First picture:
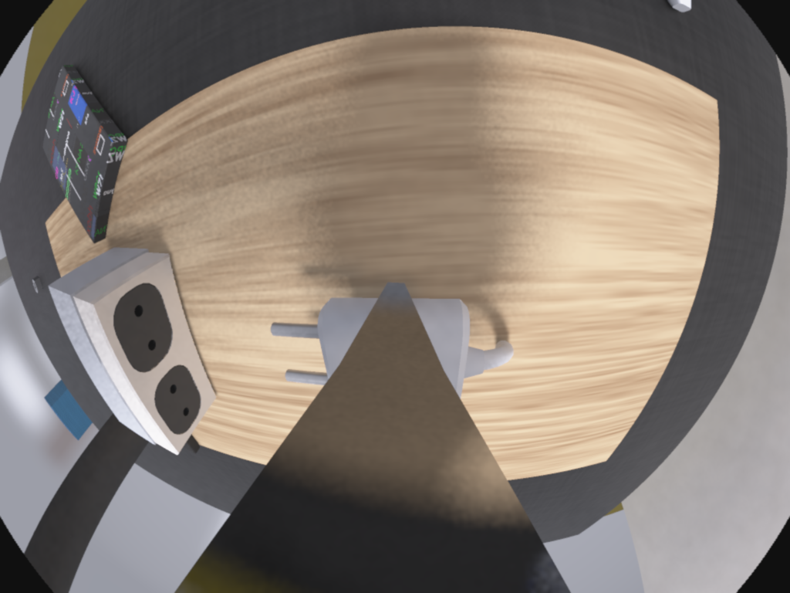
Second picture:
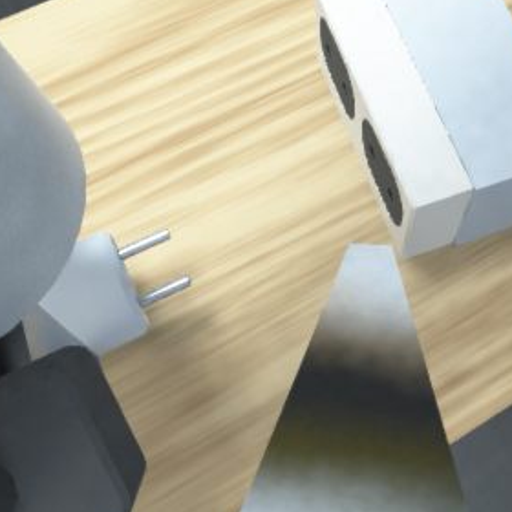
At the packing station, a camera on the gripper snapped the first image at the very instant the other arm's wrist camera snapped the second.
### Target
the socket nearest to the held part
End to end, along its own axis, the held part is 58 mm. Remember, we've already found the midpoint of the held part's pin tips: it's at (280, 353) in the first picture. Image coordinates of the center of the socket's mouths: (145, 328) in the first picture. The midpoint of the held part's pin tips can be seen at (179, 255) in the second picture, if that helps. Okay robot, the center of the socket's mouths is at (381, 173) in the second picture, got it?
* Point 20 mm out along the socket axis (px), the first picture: (170, 337)
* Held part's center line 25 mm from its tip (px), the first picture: (352, 358)
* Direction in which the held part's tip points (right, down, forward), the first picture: [-0.99, -0.01, 0.10]
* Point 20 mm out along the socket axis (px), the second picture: (330, 189)
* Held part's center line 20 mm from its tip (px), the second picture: (124, 281)
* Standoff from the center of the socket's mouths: 77.8 mm
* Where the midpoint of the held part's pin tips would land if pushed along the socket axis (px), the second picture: (387, 187)
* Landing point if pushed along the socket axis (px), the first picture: (140, 317)
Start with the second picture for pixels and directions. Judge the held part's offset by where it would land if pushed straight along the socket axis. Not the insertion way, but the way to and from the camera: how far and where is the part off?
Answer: 2.6 mm too close to the camera
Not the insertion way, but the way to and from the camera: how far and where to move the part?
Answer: 2.6 mm farther from the camera
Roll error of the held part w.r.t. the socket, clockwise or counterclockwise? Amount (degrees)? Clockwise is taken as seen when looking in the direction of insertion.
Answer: 2° clockwise
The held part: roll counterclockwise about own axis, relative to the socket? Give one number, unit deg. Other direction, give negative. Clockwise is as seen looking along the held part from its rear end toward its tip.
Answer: -2
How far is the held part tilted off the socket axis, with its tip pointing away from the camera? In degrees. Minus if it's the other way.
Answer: 2
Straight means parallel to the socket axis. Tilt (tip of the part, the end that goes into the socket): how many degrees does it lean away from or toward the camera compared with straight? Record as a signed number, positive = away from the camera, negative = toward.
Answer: 2°
